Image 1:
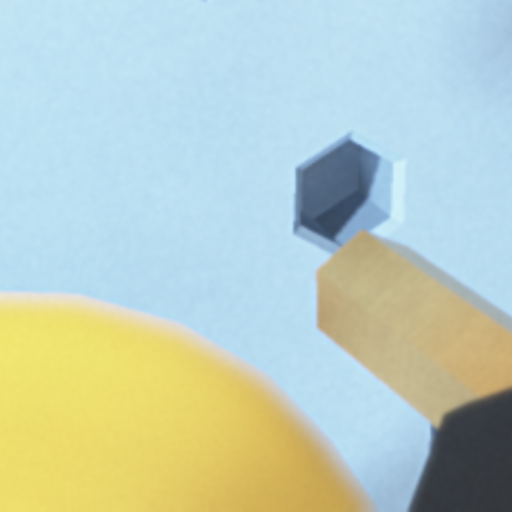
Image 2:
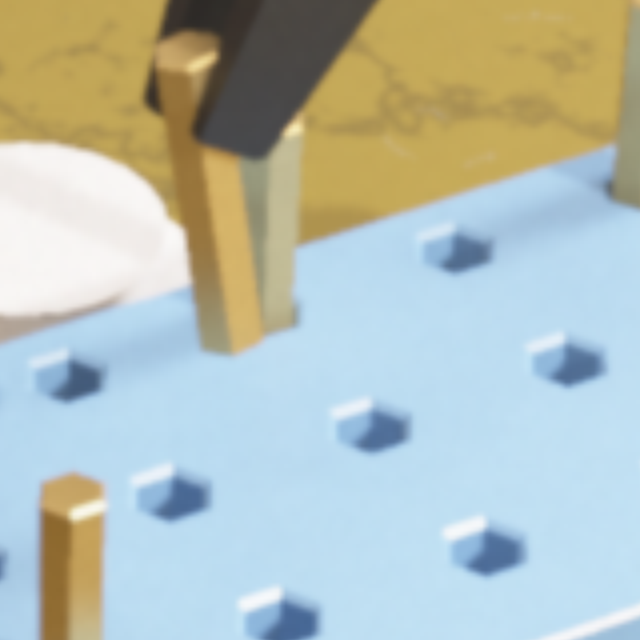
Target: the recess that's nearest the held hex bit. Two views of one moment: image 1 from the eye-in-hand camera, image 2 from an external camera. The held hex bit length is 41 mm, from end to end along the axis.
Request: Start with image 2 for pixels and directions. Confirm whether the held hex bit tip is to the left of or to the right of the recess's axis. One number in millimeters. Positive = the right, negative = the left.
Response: 7
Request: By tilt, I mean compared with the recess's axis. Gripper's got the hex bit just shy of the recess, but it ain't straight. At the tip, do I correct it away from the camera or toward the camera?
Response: Away
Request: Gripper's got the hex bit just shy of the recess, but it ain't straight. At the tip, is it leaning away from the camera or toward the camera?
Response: Toward
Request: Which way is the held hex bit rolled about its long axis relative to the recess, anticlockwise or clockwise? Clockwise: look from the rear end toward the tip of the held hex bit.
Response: anticlockwise
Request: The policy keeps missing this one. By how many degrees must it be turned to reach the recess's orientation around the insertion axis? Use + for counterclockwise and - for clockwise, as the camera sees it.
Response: -5°
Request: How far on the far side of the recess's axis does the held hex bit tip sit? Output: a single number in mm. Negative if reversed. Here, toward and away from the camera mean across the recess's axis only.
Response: 0
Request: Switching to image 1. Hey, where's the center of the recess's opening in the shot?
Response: [350, 196]
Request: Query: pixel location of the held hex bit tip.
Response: [360, 284]
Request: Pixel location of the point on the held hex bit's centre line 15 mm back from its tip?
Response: [459, 359]
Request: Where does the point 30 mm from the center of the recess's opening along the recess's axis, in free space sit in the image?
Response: [474, 301]
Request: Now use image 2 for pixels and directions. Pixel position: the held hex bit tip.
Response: [231, 340]
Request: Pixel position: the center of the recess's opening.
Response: [170, 493]
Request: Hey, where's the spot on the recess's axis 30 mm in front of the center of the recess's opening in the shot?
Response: [176, 297]
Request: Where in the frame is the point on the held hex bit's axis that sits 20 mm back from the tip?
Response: [210, 200]
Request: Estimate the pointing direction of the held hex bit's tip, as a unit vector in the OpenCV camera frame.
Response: [0.20, 0.78, 0.60]
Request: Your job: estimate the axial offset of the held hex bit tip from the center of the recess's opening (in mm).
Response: 24
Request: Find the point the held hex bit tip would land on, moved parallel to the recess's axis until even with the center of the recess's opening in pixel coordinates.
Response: [225, 494]
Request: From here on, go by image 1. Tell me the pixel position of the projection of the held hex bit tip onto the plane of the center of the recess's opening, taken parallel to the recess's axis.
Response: [275, 201]
